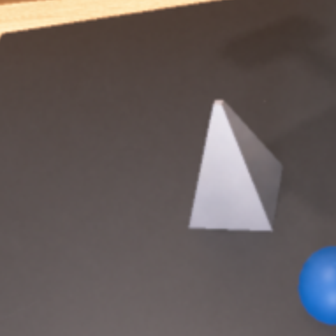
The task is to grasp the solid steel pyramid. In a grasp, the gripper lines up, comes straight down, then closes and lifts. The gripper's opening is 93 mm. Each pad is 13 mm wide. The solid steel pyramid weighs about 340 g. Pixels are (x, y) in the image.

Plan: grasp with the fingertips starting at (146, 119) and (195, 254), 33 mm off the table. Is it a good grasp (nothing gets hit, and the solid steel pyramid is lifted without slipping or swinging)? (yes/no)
no
